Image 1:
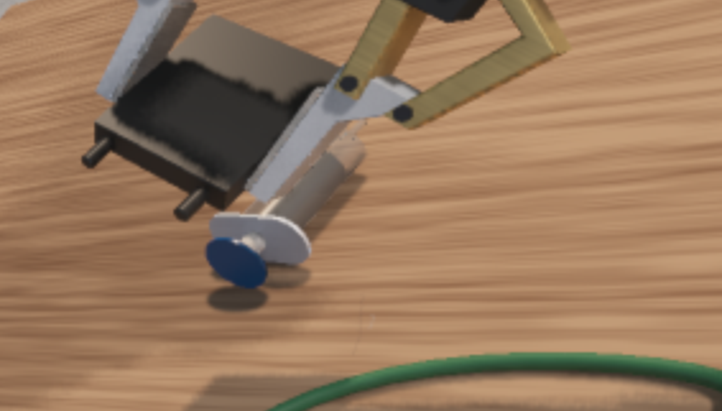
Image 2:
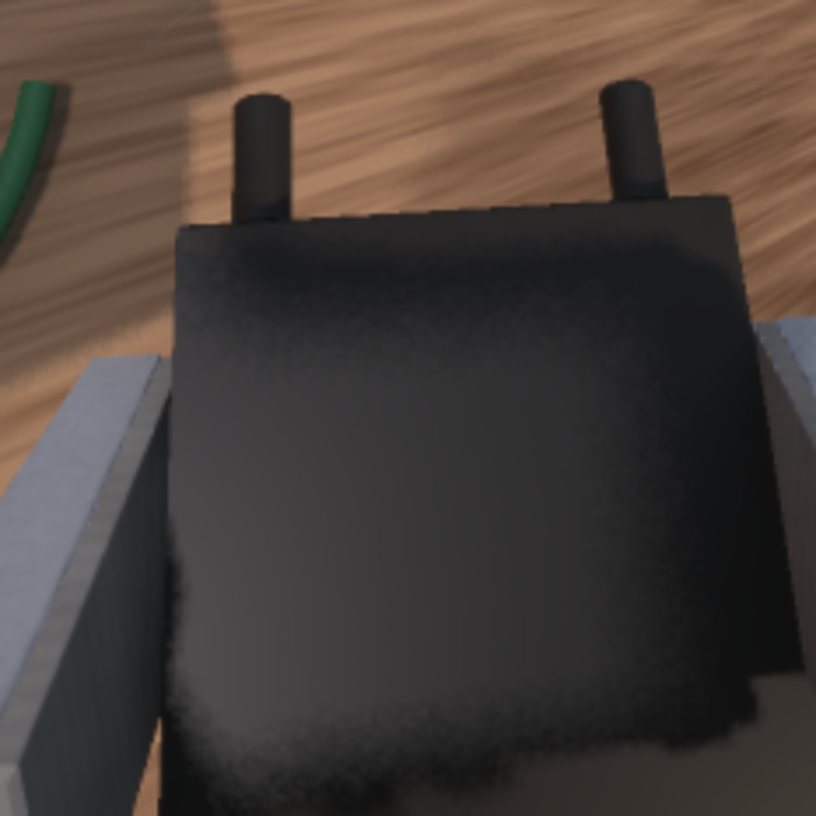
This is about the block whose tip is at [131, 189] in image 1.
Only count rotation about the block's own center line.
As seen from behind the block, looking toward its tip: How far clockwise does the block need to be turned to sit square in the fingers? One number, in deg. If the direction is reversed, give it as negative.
-8
